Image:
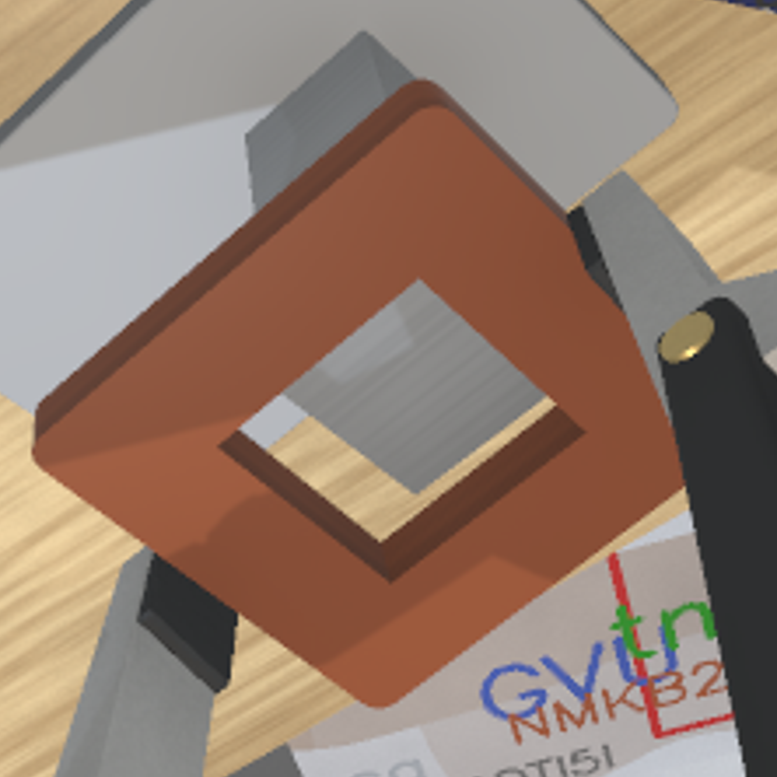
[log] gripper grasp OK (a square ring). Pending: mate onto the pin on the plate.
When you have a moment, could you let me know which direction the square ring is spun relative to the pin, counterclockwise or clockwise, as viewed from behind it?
Clockwise
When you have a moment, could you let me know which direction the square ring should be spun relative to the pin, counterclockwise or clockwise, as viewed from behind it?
Counterclockwise
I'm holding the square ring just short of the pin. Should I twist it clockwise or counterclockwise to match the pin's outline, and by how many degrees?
Counterclockwise, 2 degrees.
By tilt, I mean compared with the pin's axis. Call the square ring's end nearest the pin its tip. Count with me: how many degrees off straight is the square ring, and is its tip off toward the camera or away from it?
3 degrees, away from the camera.
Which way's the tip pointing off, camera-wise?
Away from the camera.
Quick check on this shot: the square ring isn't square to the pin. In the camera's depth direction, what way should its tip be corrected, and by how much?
Toward the camera, 3°
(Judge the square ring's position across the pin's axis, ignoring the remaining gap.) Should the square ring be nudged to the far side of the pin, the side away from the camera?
Yes
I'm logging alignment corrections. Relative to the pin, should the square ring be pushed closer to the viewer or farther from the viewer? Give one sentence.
It should be pushed farther from the viewer.
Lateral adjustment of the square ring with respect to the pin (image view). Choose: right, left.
Right
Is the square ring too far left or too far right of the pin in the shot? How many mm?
Left, 4.1 mm
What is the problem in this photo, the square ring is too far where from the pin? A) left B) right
A
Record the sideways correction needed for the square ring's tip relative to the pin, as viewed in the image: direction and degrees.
Right, 2°
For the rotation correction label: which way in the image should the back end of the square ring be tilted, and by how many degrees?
Left, 2°
